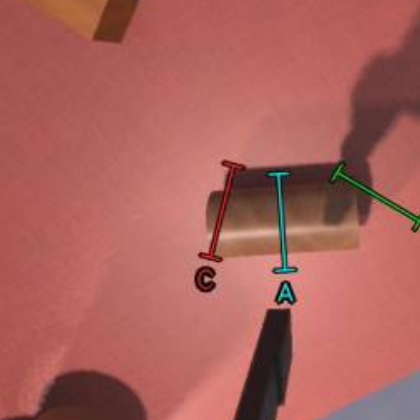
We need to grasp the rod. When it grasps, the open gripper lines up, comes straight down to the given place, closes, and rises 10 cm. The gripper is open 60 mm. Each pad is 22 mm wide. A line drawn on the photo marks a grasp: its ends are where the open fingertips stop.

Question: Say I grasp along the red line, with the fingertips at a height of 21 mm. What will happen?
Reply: It's held firmly, and lifts cleanly.
